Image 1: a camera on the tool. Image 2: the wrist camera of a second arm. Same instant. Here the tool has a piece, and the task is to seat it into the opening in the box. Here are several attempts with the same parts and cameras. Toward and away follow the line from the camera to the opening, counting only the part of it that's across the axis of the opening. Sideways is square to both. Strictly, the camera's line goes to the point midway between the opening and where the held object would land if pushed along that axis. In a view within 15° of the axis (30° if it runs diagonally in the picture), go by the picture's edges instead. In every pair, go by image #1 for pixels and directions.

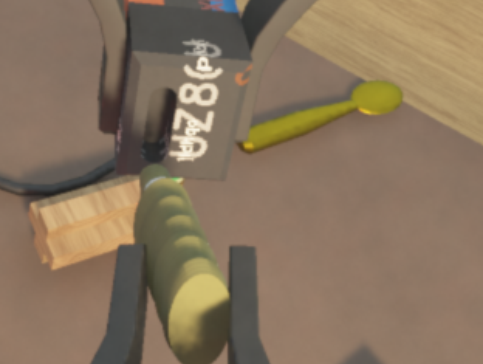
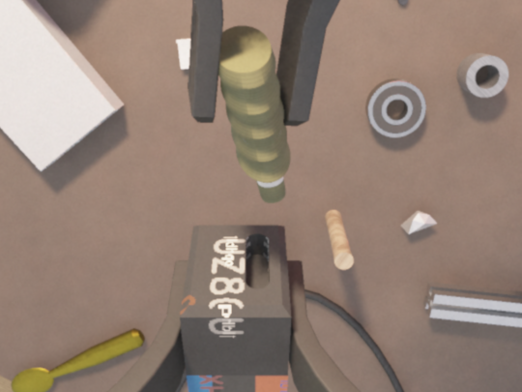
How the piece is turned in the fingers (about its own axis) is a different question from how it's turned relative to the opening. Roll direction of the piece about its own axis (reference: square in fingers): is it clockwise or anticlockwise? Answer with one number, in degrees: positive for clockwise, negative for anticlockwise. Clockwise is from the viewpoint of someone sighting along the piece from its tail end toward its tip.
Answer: -1
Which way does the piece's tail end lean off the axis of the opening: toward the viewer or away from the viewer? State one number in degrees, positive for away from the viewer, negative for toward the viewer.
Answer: -2
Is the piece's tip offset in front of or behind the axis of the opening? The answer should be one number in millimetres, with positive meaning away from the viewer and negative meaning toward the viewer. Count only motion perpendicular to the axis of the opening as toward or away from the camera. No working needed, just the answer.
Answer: 0.3
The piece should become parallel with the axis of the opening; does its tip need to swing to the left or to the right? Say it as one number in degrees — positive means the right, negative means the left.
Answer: 10

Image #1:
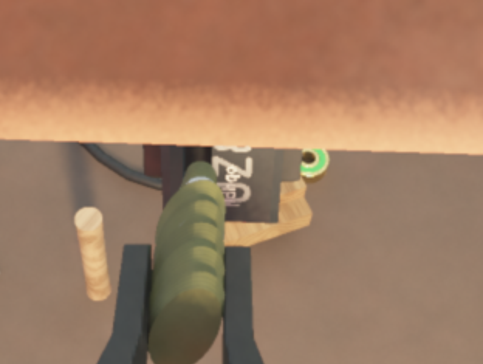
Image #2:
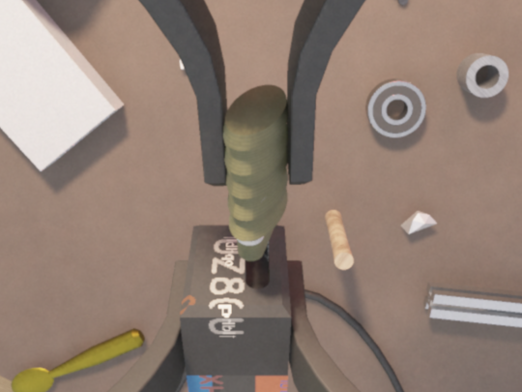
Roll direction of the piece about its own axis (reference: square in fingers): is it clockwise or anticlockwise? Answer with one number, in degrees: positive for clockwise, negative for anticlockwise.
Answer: 17
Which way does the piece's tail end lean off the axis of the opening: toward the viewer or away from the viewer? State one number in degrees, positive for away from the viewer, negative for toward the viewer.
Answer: 0
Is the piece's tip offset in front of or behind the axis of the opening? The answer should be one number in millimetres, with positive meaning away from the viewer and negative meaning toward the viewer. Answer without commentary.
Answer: -4.9
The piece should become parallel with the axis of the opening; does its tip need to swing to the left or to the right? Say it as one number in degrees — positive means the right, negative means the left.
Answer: 1

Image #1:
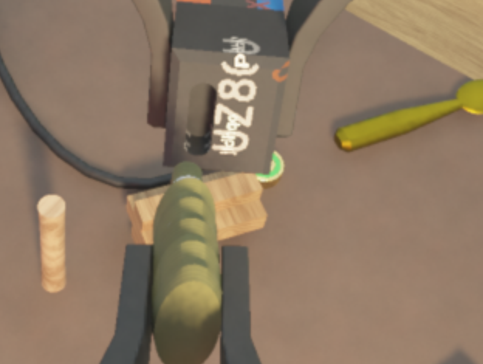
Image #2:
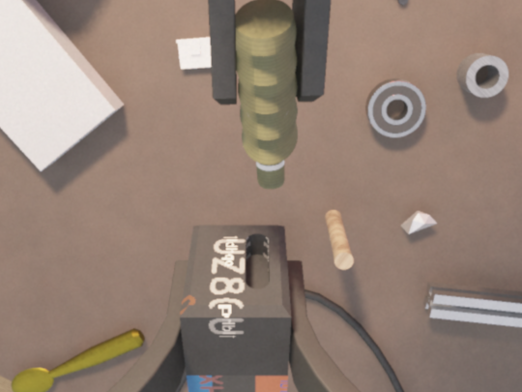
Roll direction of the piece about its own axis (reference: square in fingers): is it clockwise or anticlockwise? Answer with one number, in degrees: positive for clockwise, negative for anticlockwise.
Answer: 6
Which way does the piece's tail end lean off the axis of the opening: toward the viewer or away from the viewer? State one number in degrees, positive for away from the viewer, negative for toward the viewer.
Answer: -1
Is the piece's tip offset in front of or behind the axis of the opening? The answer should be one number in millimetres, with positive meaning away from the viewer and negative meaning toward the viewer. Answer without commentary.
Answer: -2.6
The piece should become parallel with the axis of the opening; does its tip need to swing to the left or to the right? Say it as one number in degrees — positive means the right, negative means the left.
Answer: 3

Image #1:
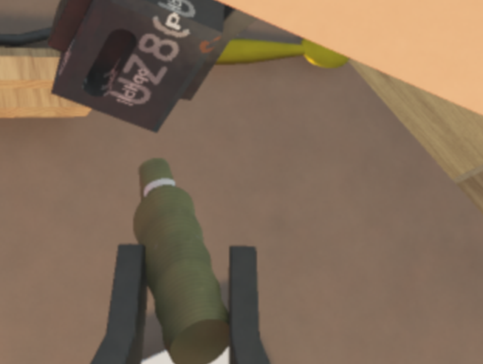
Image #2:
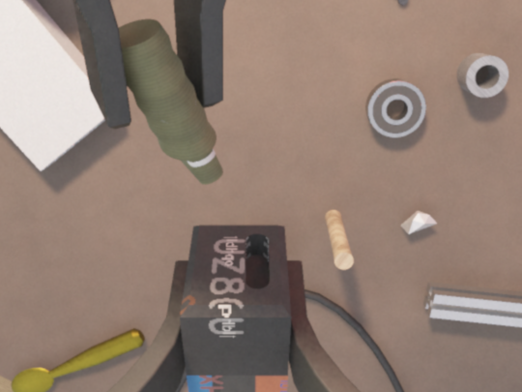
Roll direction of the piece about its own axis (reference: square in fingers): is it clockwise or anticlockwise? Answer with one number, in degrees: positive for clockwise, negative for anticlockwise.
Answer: 2
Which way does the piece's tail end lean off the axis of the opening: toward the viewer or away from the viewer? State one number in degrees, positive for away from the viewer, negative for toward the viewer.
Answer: 8
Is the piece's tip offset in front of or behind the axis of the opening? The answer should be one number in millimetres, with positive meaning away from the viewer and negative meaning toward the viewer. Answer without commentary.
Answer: 2.8
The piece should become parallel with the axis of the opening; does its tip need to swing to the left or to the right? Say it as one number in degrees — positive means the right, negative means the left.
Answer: 20

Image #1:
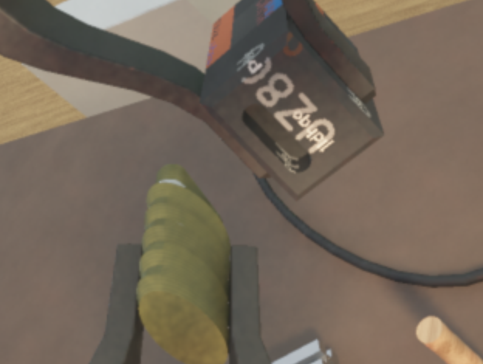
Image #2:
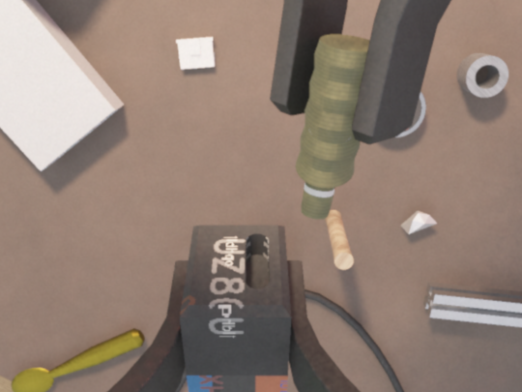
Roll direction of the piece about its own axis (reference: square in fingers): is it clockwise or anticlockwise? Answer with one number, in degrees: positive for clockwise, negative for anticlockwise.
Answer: -30
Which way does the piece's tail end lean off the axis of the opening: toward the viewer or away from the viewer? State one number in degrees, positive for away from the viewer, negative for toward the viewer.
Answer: 13
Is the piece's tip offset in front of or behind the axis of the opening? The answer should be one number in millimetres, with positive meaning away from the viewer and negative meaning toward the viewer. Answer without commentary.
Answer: 0.7
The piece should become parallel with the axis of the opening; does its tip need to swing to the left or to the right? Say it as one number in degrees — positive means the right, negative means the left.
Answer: 3

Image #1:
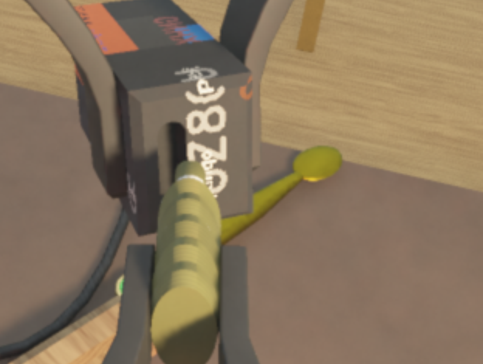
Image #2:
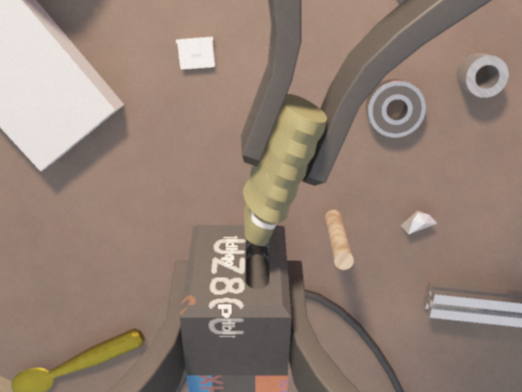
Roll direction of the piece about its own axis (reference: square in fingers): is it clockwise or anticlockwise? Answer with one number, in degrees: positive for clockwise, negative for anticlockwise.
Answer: 0
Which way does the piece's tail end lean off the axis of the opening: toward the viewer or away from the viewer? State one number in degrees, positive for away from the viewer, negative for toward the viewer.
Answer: 2
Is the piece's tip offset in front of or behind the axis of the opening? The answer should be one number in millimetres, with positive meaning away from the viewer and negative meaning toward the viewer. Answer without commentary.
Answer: 2.0
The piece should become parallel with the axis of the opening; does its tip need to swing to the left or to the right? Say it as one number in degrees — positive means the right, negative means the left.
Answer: -24
